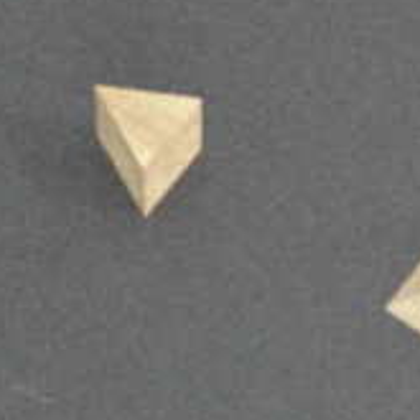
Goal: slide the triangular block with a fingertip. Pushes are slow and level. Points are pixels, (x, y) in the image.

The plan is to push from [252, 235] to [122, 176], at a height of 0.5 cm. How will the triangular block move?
It slides, and turns clockwise by about 50° (seen from above).

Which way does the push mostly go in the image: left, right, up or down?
left
